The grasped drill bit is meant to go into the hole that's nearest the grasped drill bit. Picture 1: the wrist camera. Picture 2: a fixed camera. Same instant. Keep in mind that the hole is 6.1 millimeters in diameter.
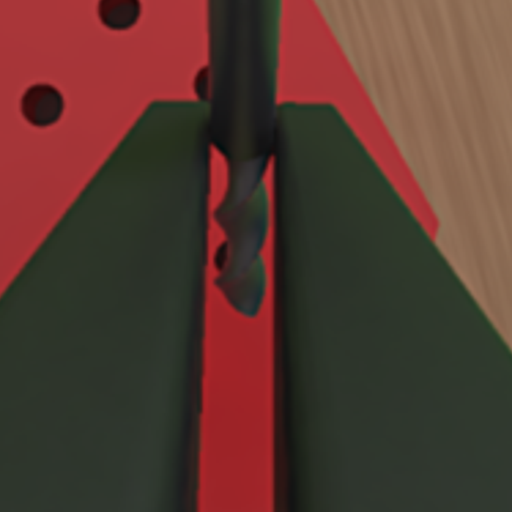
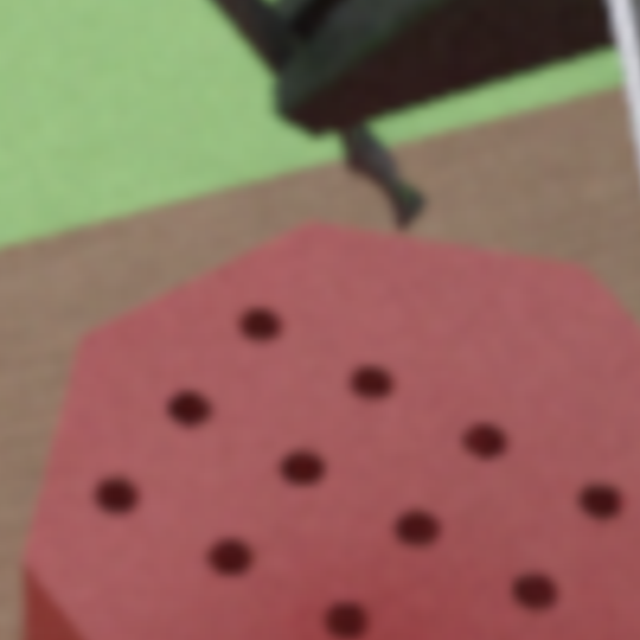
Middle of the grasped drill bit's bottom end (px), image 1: (239, 298)
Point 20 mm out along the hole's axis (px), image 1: (239, 266)
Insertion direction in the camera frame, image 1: [-0.02, 0.10, 0.99]
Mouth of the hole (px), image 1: (236, 259)
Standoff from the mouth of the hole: 33 mm
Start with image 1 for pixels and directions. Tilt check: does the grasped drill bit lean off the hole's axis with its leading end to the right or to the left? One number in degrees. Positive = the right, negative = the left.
+1
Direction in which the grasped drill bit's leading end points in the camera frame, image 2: [0.47, 0.59, 0.66]
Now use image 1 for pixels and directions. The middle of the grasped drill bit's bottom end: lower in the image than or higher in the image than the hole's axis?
Lower
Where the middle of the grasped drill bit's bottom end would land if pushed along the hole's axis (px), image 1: (234, 280)
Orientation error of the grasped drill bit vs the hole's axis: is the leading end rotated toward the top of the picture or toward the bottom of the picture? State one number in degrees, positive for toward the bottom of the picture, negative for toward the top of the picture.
+30
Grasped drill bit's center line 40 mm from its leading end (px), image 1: (243, 85)
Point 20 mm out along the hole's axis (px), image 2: (382, 281)
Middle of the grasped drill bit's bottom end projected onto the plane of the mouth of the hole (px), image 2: (393, 382)
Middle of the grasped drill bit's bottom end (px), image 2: (411, 212)
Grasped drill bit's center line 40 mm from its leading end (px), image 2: (263, 29)
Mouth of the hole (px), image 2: (371, 382)
